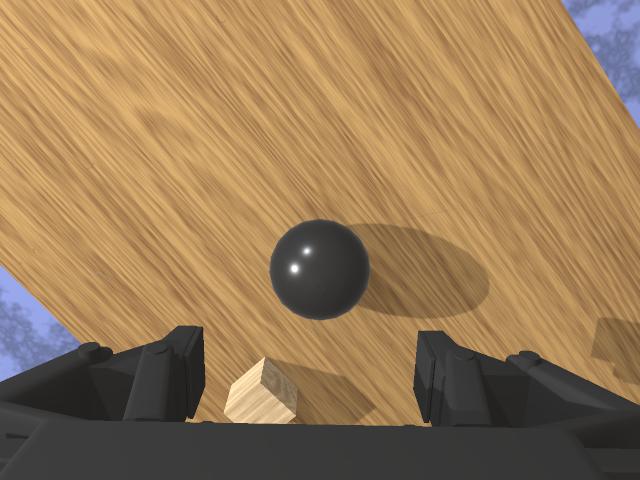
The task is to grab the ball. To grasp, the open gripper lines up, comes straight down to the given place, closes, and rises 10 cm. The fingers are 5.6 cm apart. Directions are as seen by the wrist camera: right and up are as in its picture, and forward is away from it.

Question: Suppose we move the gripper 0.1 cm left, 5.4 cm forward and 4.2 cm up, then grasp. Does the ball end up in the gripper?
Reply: No
